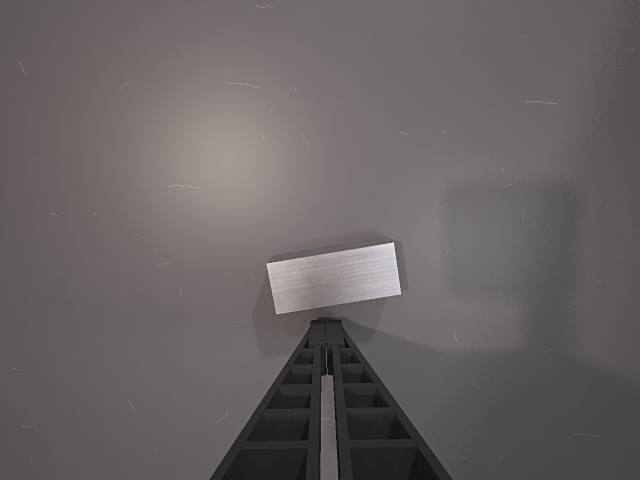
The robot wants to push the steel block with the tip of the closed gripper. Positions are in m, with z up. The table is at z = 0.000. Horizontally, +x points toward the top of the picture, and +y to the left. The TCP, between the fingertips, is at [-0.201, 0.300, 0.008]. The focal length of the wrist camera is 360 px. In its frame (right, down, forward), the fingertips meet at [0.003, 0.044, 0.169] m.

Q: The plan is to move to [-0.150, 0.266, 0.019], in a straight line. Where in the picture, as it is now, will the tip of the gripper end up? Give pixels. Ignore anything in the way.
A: [405, 230]

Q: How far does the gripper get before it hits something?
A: About 0.013 m
